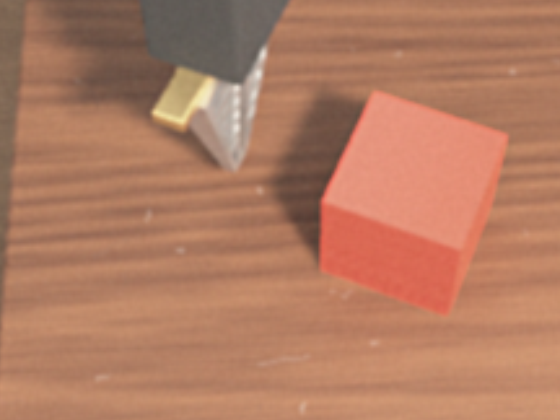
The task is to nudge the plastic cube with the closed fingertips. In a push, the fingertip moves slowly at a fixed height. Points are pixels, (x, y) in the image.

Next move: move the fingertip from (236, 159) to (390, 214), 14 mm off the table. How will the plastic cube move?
It slides along with almost no turn.
